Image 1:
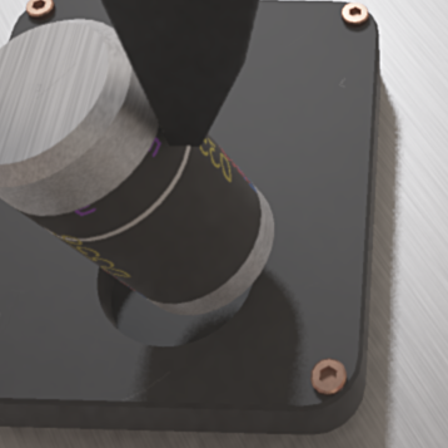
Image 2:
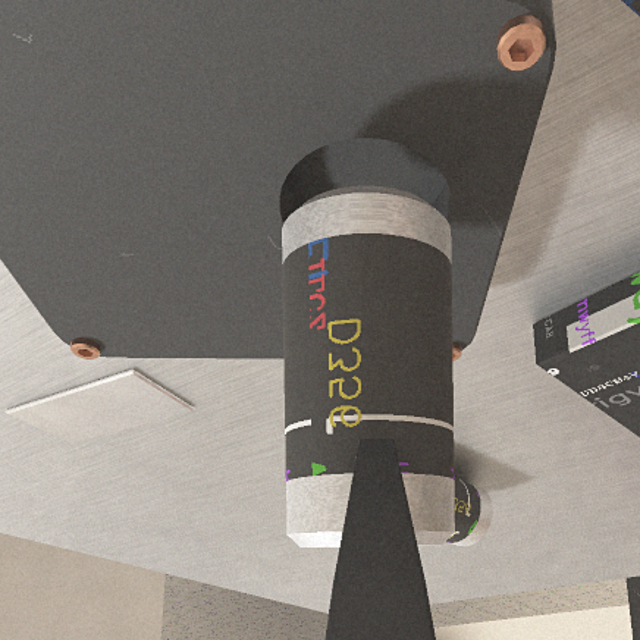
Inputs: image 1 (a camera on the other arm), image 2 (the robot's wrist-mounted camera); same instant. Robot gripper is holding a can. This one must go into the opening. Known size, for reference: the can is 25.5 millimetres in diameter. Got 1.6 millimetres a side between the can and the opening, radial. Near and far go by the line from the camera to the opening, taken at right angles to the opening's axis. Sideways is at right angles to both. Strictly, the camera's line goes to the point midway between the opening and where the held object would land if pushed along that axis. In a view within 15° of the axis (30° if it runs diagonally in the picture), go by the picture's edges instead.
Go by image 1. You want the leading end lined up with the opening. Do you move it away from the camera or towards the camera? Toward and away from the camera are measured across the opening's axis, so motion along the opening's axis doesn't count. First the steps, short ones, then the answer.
Image 1: leading end at [210, 248], opening at [176, 270]
Image 2: leading end at [366, 223], opening at [366, 211]
Let g be the gap along the axis, d the offset away from image 1's camera, and s the offset to the right in image 1
s ≈ 6.8 mm
In image 1 it looks 0.4 mm out along the axis: 0.46 g + 0.89 d - 0.04 s = 0.4
In image 2 it looks 1.6 mm out along the axis: 0.74 g + 0.35 d - 0.58 s = 1.6
Solving: g = 9.4 mm, d = -4.1 mm
Answer: away
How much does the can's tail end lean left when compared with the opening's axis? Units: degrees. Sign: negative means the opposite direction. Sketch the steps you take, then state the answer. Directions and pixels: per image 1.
Leading end at [210, 248]
30 mm back along its center line: [114, 163]
If it were straight, that would be at [170, 159]
The difference has a component of 51.8 px left
At about 7.27 px/mm, that's 51.8 / 7.27 = 7.1 mm
Its tail end leans asin(7.1 / 30) = 14° that way, so its leading end points right
Answer: 14
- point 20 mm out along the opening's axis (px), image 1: [148, 220]
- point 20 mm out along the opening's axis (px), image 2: [367, 316]
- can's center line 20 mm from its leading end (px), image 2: [368, 356]
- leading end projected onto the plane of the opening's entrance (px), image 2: [365, 173]
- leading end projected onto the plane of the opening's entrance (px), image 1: [220, 270]
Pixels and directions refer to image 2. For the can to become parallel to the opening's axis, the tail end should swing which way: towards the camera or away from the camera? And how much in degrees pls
16 degrees towards
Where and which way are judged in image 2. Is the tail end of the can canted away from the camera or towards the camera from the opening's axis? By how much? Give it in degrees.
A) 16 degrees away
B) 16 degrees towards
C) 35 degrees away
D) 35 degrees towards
A
